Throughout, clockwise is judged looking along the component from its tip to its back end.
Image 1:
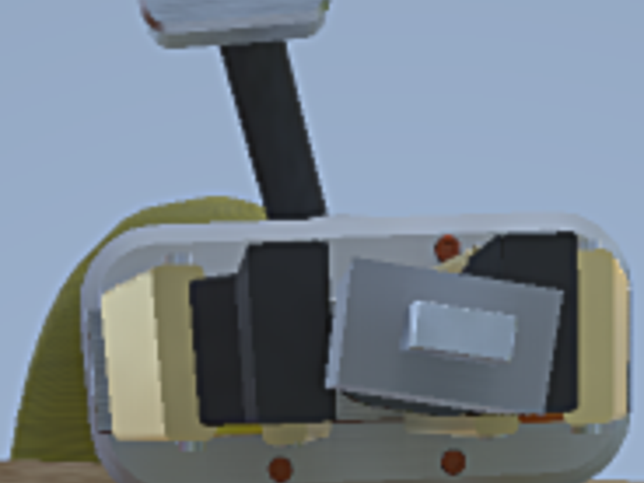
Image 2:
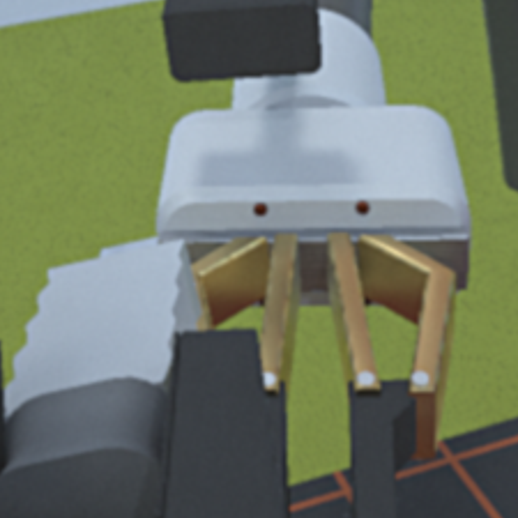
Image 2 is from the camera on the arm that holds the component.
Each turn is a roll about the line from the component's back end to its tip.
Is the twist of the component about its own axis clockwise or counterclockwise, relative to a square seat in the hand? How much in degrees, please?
Clockwise, 10.3°
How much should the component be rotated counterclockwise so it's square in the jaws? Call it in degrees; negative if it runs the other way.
10.3
